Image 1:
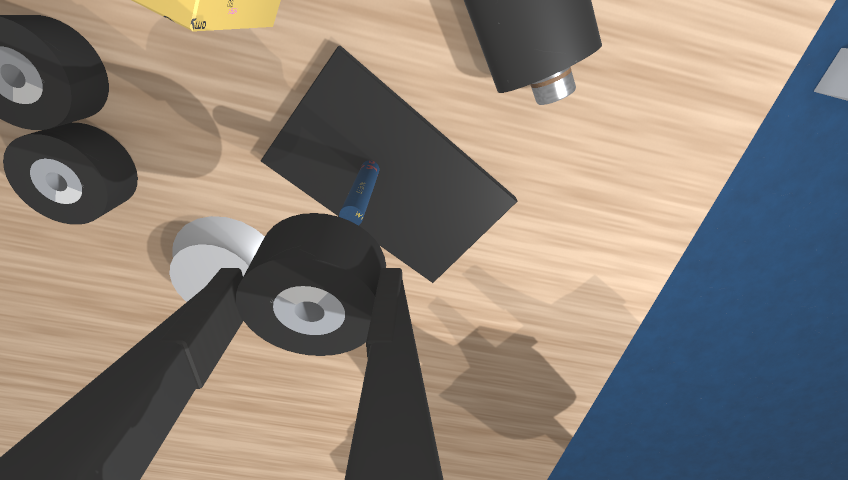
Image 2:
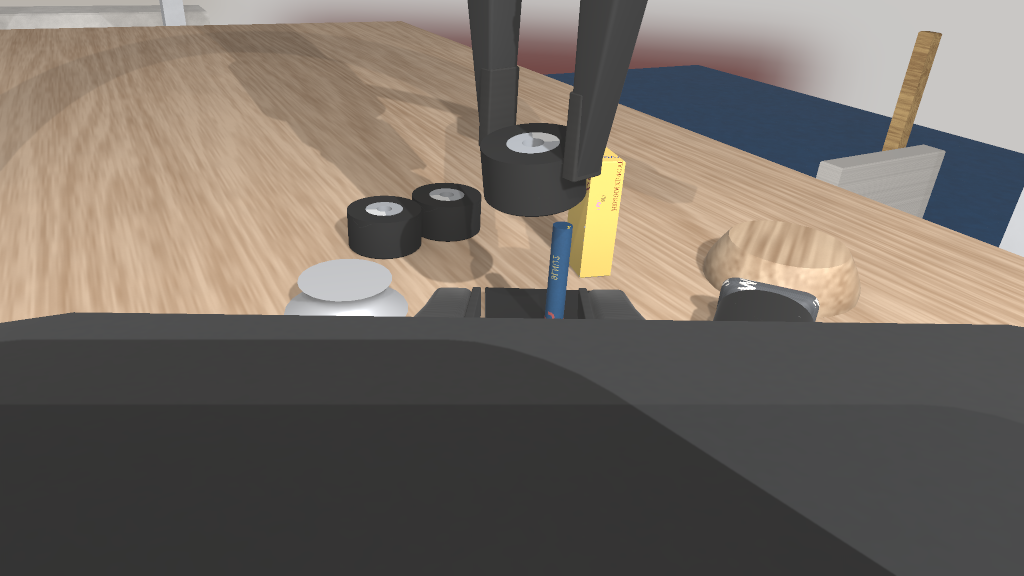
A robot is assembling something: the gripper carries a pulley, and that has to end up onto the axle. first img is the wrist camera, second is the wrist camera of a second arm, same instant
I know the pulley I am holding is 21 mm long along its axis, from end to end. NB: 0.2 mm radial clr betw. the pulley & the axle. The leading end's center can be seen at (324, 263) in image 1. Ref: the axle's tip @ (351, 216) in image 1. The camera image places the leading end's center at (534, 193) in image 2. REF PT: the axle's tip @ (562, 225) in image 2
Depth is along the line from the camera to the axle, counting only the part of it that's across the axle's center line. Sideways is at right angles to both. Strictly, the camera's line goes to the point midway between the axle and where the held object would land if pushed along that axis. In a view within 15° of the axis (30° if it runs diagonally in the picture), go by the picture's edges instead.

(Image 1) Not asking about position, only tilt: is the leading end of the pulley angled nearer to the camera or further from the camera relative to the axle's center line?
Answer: nearer
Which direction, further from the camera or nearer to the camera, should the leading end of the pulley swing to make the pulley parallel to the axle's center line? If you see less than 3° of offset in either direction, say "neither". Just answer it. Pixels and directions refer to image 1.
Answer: further
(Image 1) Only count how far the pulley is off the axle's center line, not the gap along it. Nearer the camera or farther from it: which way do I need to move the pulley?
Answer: Nearer the camera.
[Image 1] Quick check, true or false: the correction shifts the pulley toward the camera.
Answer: True
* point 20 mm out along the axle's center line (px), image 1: (339, 245)
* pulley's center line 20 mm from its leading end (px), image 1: (310, 309)
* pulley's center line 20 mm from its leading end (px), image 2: (533, 145)
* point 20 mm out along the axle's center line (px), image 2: (567, 177)
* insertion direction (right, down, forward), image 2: [-0.05, 0.88, 0.47]
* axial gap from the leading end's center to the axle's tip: 13.4 mm
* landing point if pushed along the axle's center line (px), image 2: (532, 225)
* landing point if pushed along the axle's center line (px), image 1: (333, 242)
